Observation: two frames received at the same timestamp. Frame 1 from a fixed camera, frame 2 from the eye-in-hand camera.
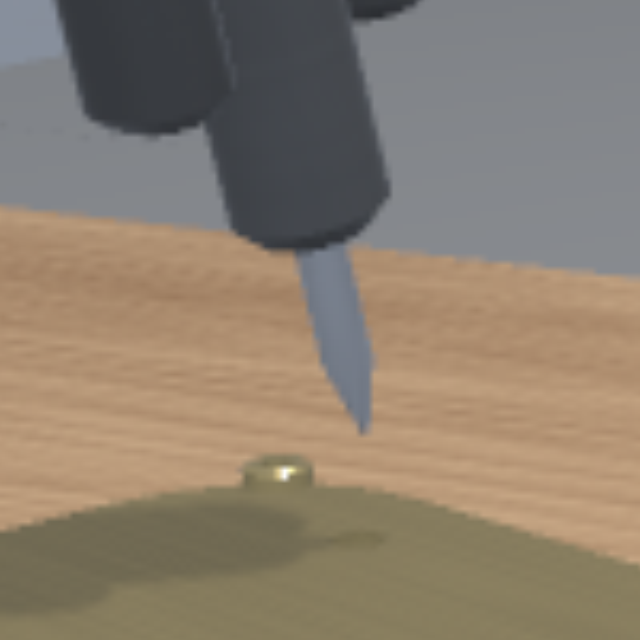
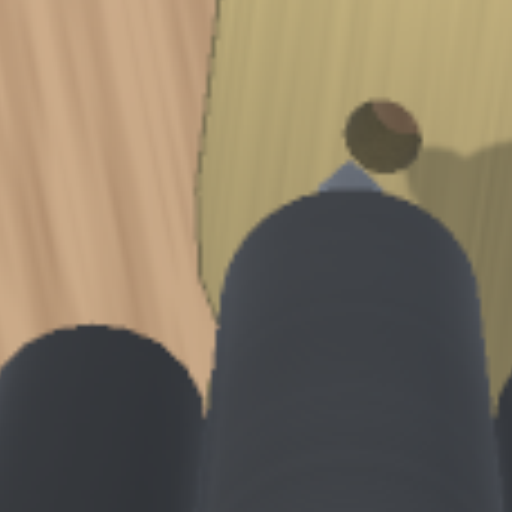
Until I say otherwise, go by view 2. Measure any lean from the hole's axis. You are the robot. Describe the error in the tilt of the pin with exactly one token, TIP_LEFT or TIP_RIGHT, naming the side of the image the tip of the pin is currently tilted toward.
TIP_LEFT
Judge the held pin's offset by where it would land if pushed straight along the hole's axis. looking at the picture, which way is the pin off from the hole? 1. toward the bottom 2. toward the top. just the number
2
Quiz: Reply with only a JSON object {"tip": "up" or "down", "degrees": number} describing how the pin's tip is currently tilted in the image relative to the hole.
{"tip": "up", "degrees": 2}
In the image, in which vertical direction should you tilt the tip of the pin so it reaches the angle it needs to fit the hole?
Down
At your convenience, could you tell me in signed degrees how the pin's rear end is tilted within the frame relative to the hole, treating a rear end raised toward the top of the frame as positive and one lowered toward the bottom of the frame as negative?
-2°
